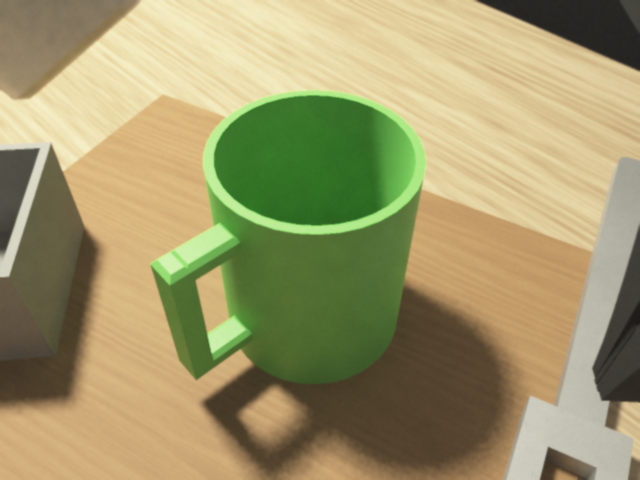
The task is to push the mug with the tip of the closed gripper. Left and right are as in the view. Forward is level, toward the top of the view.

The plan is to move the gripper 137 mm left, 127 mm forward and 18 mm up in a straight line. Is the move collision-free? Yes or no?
No
